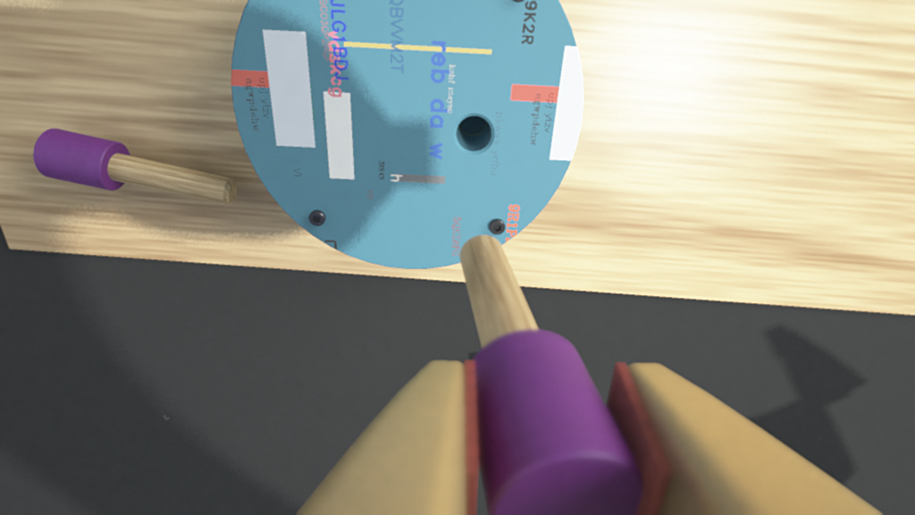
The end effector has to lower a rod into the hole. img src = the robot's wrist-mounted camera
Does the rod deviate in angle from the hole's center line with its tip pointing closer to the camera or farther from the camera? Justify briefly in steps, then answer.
Tip at (480, 252)
50 mm back along its center line: (530, 398)
If it were straight, that would be at (491, 396)
The difference has a component of 6.9 px farther from the camera
At about 4.96 px/mm, that's 6.9 / 4.96 = 1.4 mm
Its tail end leans asin(1.4 / 50) = 2° that way, so its tip points closer to the camera
Final answer: closer
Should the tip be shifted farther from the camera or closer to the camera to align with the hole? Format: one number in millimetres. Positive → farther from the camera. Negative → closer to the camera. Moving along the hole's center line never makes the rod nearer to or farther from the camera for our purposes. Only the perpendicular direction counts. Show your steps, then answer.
Tip at (480, 252), hole at (474, 134)
Gap along the axis ≈ 58.1 mm
Pushed straight in, it lands at (475, 179)
Its miss has a component of 44.9 px farther from the camera
Scale that way ≈ 2.85 px/mm
Offset = 44.9 / 2.85 = 15.8 mm
Final answer: -15.8
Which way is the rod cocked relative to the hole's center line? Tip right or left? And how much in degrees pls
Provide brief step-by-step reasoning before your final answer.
Tip at (480, 252)
50 mm back along its center line: (530, 398)
If it were straight, that would be at (491, 396)
The difference has a component of 39.3 px right
At about 6.54 px/mm, that's 39.3 / 6.54 = 6.0 mm
Its tail end leans asin(6.0 / 50) = 7° that way, so its tip points left
Final answer: left, 7°
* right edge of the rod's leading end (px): (495, 249)
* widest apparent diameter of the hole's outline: 36 px
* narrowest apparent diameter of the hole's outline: 35 px
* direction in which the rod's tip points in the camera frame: [-0.11, -0.46, 0.88]
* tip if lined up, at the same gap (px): (479, 190)
